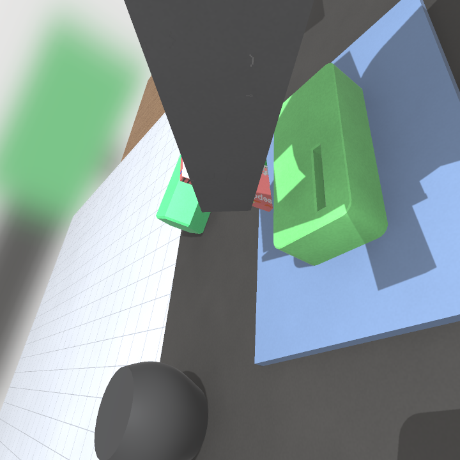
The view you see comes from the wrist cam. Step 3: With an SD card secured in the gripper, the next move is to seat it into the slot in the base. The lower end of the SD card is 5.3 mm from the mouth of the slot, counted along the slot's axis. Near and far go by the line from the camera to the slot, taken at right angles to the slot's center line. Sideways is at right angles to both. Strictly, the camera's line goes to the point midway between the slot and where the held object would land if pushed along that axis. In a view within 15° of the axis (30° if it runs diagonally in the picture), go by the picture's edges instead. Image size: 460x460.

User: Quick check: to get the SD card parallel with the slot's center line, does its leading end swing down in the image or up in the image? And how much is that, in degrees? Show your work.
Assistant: Leading end at (267, 182)
10 mm back along its center line: (243, 173)
If it were straight, that would be at (245, 169)
The difference has a component of 4.0 px down in the image
At about 3.05 px/mm, that's 4.0 / 3.05 = 1.3 mm
Its back end leans asin(1.3 / 10) = 7° that way, so its leading end points up in the image
So: 7° down
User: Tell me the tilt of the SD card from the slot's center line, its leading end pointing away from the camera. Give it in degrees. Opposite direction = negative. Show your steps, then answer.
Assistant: Leading end at (267, 182)
10 mm back along its center line: (243, 173)
If it were straight, that would be at (245, 169)
The difference has a component of 0.3 px away from the camera
At about 1.36 px/mm, that's 0.3 / 1.36 = 0.2 mm
Its back end leans asin(0.2 / 10) = 1° that way, so its leading end points toward the camera
So: -1
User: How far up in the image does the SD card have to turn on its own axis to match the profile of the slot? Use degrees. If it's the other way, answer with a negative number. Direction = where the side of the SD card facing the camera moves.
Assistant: -5
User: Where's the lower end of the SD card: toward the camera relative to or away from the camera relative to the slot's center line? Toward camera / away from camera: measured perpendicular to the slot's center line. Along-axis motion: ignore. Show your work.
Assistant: Leading end at (267, 182), slot at (317, 175)
Gap along the axis ≈ 5.3 mm
Pushed straight in, it lands at (279, 189)
Its miss has a component of 25.4 px away from the camera
Scale that way ≈ 1.71 px/mm
Offset = 25.4 / 1.71 = 14.9 mm
So: away
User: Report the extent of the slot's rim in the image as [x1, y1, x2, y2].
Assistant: [311, 143, 324, 210]
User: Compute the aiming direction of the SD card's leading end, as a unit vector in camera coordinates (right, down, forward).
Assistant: [0.86, 0.27, 0.43]
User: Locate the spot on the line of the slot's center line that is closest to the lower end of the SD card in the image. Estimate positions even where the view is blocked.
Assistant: (305, 168)
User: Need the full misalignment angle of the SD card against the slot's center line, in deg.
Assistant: 8
